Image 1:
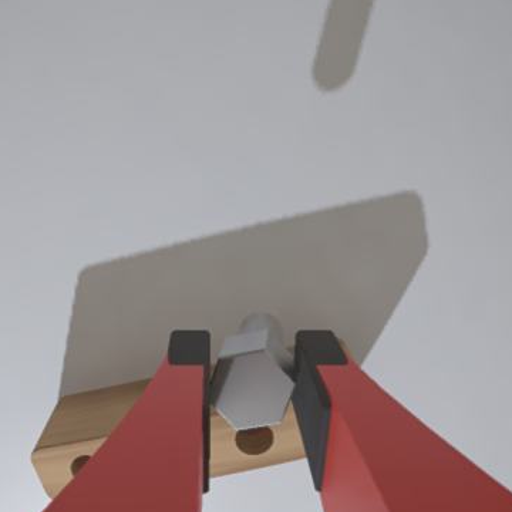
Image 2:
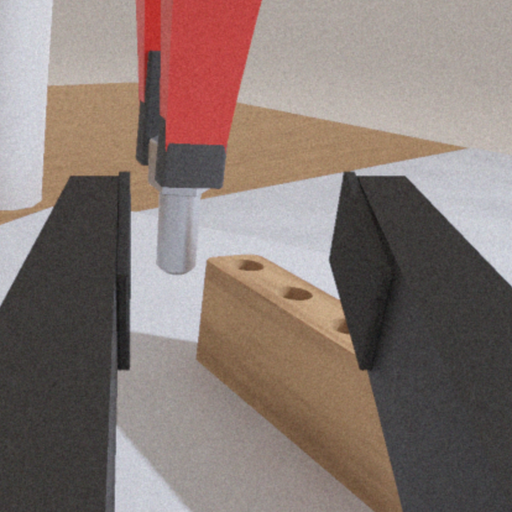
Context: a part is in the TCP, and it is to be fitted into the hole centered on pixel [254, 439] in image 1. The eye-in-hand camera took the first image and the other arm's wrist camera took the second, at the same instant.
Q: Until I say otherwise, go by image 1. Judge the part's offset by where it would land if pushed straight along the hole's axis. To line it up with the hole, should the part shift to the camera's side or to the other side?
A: the other side

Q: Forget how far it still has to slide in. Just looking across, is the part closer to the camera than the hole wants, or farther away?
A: closer

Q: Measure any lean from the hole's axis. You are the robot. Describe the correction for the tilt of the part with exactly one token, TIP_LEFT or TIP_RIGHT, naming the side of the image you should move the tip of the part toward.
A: TIP_LEFT

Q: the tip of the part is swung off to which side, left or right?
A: right

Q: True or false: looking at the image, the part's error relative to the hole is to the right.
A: True

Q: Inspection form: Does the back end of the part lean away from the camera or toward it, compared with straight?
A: The back end leans 6° toward the camera.

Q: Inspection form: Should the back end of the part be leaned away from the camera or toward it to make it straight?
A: The back end should be leaned 6° away from the camera.

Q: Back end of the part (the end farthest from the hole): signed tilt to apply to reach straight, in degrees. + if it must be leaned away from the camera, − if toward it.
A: 6°
